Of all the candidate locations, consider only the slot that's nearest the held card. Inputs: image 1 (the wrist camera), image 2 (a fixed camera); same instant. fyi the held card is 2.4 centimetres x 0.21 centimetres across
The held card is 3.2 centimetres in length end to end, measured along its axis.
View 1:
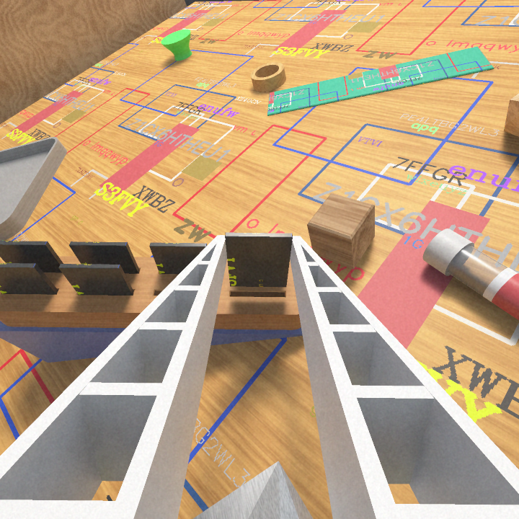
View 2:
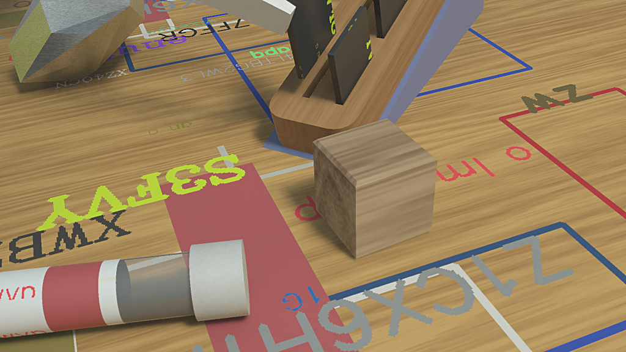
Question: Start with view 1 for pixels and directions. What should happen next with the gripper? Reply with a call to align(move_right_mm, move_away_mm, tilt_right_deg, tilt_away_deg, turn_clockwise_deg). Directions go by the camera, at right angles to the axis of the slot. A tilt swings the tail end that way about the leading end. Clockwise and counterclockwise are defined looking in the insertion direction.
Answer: align(-0.2, 0.0, 0, 0, 0)

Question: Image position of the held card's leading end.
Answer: (258, 285)

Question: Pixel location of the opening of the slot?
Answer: (257, 293)

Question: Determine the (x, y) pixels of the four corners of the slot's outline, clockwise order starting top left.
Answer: (230, 291), (285, 291), (285, 296), (229, 296)

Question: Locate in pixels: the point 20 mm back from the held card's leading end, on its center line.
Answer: (258, 255)

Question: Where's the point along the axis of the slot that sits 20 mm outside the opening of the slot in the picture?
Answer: (257, 266)

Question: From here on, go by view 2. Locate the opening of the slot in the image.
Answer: (321, 71)

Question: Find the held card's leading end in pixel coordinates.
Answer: (317, 55)

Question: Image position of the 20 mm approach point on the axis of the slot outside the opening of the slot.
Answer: (311, 21)

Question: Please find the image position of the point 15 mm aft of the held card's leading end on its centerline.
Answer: (310, 16)

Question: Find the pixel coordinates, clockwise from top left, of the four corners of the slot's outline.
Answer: (333, 48), (340, 49), (308, 97), (301, 95)

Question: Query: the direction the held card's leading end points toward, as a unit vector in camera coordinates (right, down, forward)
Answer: [0.16, 0.65, 0.75]

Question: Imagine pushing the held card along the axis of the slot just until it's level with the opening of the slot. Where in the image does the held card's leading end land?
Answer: (321, 72)

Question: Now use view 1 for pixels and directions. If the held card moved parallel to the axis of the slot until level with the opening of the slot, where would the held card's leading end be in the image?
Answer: (258, 293)
